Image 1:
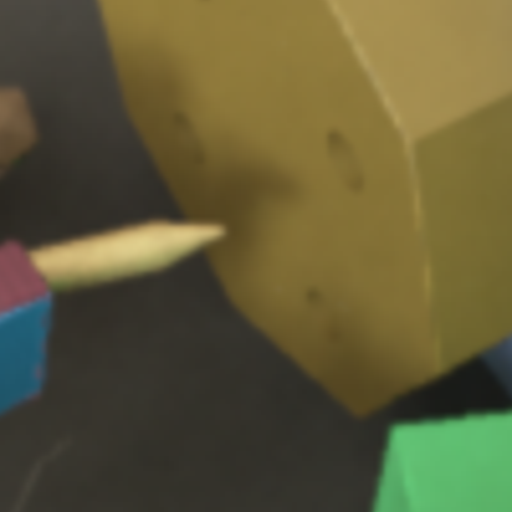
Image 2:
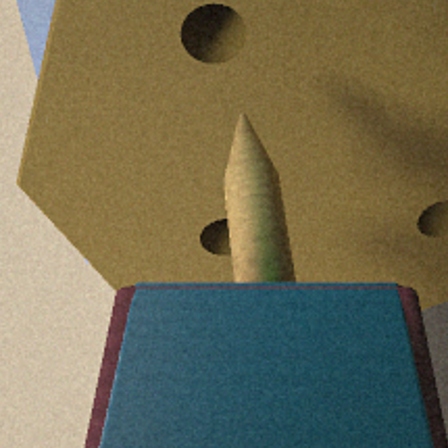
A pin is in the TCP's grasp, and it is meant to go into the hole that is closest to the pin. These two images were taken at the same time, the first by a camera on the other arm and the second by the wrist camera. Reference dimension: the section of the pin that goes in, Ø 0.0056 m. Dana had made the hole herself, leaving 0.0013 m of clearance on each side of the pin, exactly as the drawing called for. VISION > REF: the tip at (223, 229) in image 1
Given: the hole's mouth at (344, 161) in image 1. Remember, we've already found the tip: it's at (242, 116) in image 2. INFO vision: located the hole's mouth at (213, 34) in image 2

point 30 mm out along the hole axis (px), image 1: (138, 262)
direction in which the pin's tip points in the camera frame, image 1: [0.94, -0.25, 0.23]
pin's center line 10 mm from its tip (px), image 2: (253, 193)
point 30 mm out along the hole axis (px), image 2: (235, 191)
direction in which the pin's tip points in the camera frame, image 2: [-0.12, -0.85, 0.51]
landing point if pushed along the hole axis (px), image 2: (229, 33)
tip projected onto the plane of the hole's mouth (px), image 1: (343, 170)

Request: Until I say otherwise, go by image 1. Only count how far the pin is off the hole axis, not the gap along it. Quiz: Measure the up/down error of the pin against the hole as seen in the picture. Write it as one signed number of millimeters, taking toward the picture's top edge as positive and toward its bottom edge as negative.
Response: -1 mm

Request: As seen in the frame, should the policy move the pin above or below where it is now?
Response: Above

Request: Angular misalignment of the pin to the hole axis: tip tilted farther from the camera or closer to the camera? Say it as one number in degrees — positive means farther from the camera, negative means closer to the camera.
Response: -8

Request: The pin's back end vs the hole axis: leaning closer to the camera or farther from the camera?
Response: farther

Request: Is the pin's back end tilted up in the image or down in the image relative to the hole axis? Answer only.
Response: up

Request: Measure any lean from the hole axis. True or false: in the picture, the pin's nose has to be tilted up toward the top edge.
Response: True

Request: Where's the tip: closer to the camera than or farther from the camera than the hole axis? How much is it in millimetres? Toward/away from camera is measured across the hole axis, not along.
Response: 2 mm farther

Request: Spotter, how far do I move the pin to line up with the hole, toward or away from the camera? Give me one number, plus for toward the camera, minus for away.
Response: +2 mm

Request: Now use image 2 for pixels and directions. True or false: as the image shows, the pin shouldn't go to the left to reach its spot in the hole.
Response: False
